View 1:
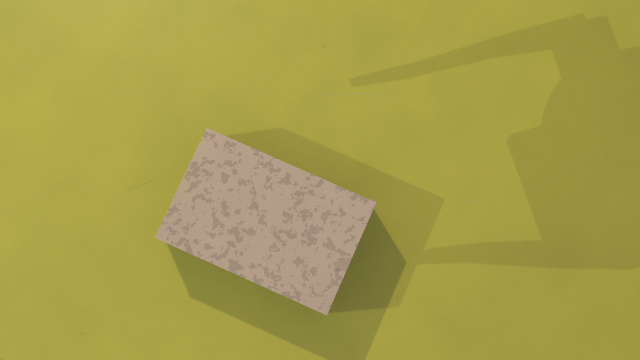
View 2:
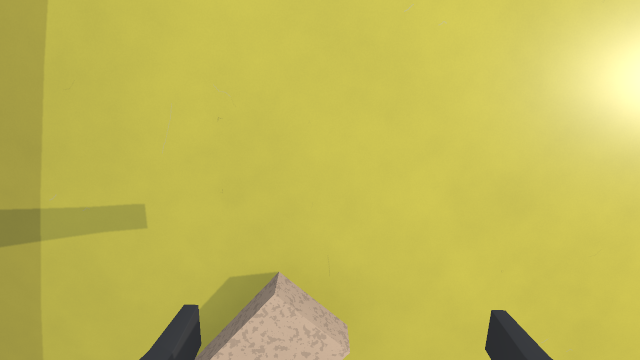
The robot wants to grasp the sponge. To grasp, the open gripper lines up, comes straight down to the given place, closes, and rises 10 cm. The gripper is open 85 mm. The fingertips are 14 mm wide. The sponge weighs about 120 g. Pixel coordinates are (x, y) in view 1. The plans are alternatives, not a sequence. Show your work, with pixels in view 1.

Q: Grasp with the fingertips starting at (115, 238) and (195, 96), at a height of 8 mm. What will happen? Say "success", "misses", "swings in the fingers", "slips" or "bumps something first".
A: Way in: clear.
Between the pads: nothing. They close 11 mm to the side of it.
Answer: misses

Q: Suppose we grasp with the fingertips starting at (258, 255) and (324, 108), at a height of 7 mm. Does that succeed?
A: Way in: a finger hits the sponge at (242, 248).
Answer: No

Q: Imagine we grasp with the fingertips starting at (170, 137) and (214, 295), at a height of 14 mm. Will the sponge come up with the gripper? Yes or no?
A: Way in: clear.
The fingers overlap it by 12 mm from their tips.
They meet a corner or a slope.
That's too steep for friction to hold.
Answer: No

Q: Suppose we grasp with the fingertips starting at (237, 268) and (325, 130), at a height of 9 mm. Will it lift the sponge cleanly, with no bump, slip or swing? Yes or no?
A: Way in: a finger hits the sponge at (222, 260).
Answer: No

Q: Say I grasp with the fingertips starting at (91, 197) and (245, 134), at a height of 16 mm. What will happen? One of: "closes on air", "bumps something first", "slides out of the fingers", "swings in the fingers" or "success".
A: Way in: clear.
The fingers overlap it by 10 mm from their tips.
They meet a corner or a slope.
That's too steep for friction to hold.
Answer: slides out of the fingers
